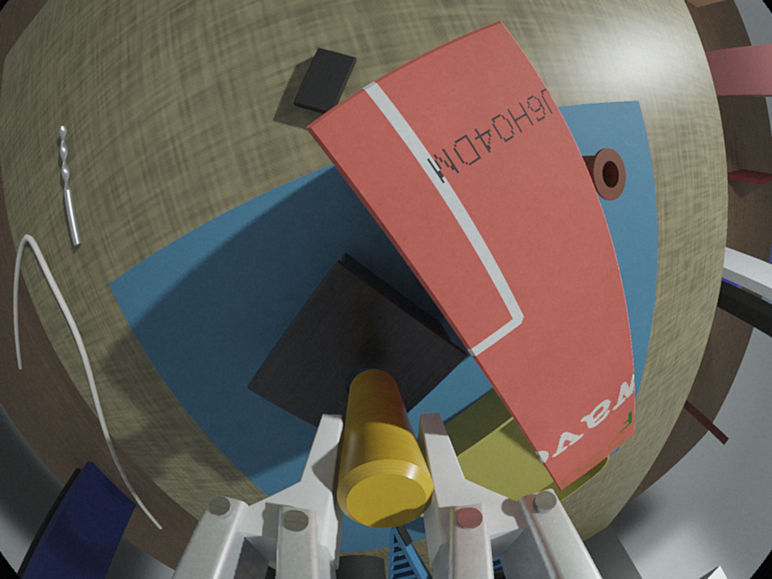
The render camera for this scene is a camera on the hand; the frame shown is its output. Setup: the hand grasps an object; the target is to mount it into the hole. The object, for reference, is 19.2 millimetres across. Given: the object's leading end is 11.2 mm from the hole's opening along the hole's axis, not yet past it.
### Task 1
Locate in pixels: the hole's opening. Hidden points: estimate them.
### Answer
(367, 385)
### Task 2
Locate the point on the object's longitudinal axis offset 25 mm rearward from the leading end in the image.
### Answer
(376, 415)
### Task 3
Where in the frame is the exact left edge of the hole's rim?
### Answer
(345, 386)
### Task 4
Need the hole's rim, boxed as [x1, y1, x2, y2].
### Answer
[345, 367, 388, 401]
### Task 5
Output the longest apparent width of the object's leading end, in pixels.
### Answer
37
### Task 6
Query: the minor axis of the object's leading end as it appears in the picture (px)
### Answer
34
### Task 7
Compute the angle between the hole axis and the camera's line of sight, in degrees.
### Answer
39
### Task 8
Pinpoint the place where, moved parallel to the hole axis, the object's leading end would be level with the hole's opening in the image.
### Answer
(372, 374)
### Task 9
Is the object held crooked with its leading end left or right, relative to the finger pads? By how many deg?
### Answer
3 degrees left
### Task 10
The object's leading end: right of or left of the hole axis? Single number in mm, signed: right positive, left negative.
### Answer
3
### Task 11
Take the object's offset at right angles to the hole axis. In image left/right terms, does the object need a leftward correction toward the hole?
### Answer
Yes
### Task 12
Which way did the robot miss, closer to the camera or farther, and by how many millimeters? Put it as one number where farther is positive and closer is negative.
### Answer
-6 mm
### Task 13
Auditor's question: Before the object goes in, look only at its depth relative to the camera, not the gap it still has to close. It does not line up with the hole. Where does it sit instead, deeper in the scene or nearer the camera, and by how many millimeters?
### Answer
Nearer the camera, 6 mm
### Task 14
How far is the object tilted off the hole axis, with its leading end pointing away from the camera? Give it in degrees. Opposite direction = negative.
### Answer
20
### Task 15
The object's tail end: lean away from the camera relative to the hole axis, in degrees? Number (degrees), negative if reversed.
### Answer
-20
